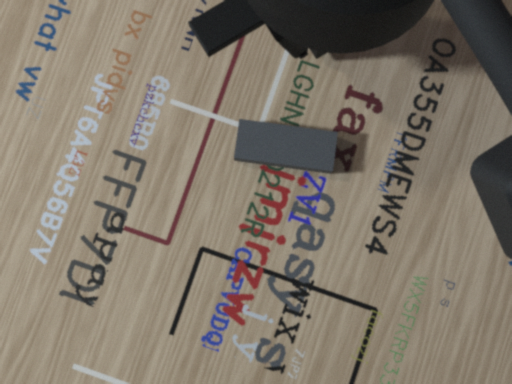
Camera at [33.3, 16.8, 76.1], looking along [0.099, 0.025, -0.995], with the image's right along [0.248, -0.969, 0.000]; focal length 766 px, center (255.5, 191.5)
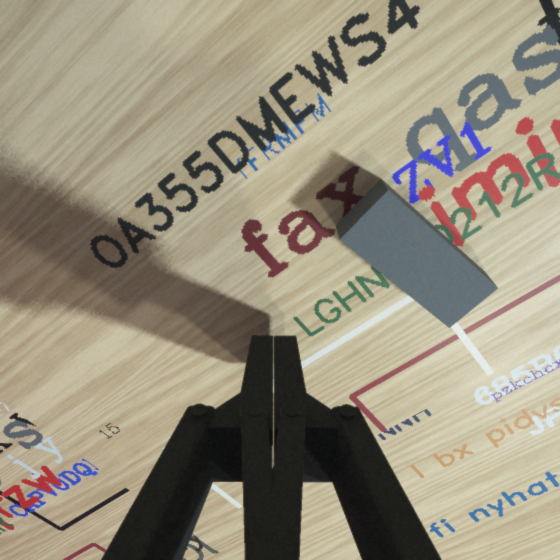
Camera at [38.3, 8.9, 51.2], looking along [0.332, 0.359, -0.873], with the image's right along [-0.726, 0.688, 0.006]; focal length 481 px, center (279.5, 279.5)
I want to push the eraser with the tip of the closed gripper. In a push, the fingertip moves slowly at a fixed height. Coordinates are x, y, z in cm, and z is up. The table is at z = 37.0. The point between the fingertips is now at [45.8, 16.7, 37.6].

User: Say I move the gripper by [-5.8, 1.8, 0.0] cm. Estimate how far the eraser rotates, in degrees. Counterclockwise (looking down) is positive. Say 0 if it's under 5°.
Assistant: 35

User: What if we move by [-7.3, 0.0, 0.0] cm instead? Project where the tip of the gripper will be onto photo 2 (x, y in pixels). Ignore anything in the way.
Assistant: [446, 229]

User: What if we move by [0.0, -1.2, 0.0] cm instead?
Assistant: [250, 341]

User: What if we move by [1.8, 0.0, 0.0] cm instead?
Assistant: [238, 386]

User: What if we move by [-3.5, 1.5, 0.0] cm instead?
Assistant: [377, 330]
